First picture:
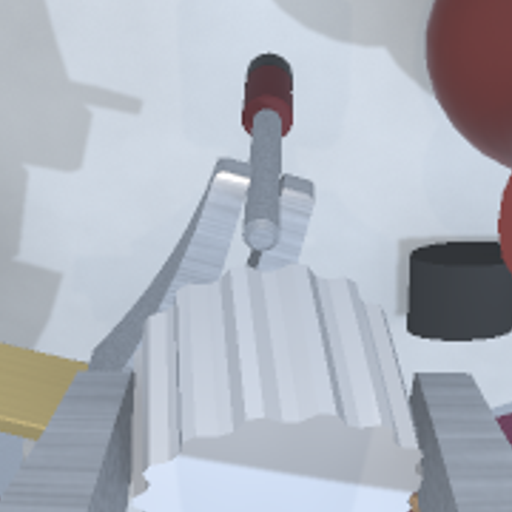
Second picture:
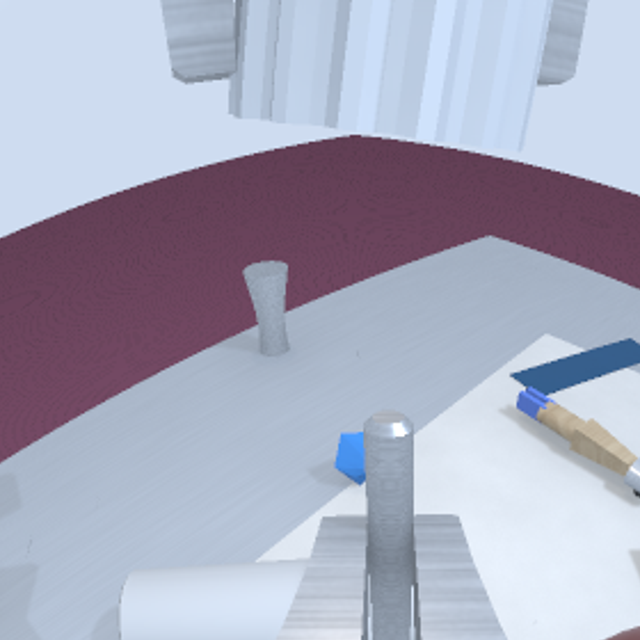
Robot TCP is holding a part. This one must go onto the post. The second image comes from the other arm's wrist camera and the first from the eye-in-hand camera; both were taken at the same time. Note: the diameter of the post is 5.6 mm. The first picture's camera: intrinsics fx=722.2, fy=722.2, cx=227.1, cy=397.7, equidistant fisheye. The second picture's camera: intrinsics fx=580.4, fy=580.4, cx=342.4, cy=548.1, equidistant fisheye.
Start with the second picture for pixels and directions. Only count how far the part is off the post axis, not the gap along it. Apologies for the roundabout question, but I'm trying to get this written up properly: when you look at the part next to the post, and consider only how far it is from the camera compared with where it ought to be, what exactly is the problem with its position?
It's too far from the camera
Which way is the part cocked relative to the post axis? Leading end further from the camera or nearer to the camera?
further
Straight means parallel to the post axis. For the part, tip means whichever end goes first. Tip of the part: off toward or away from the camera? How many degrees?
Away, 7°
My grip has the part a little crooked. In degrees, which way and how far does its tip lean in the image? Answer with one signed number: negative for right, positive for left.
10°
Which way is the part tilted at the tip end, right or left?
Left
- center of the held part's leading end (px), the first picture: (263, 358)
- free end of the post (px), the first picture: (261, 239)
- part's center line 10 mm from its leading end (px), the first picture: (273, 433)
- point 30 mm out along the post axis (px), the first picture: (253, 375)
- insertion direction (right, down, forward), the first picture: [0.07, -0.69, 0.72]
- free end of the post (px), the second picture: (388, 417)
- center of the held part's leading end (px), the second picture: (377, 122)
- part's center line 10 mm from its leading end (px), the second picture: (389, 27)
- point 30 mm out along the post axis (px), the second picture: (377, 132)
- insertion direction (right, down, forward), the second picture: [0.06, 0.77, 0.63]
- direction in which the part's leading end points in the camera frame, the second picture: [-0.10, 0.69, 0.72]
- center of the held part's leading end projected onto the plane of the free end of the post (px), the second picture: (388, 402)
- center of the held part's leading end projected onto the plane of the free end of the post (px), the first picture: (269, 217)
